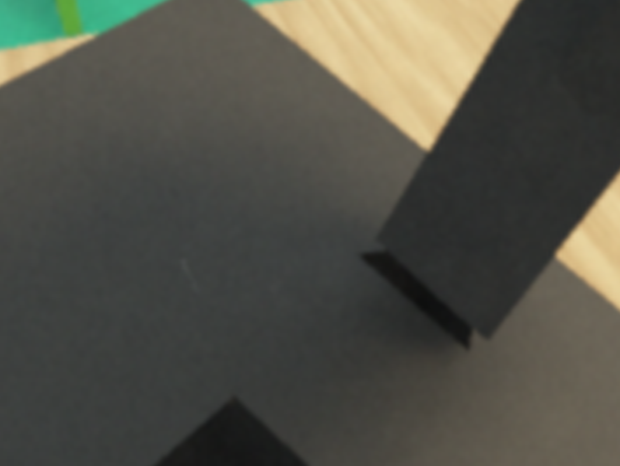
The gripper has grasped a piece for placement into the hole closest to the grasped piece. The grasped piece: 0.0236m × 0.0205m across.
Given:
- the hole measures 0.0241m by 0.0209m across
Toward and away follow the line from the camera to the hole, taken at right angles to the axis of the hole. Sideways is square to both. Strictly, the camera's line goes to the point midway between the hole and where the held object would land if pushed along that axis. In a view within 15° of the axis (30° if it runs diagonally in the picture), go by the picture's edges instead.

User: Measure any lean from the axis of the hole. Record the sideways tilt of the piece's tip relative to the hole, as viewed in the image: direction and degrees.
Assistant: Left, 4°

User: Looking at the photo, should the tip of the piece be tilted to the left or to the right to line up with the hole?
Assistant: To the right.

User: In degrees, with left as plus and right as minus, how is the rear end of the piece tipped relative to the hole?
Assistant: -4°

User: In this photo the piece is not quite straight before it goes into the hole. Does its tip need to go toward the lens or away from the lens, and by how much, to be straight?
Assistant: Away from the lens, 7°

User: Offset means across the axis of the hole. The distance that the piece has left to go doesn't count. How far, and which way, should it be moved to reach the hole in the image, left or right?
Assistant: 1.6 mm left

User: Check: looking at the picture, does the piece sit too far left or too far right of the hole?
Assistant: Too far right

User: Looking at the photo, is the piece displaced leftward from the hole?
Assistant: No
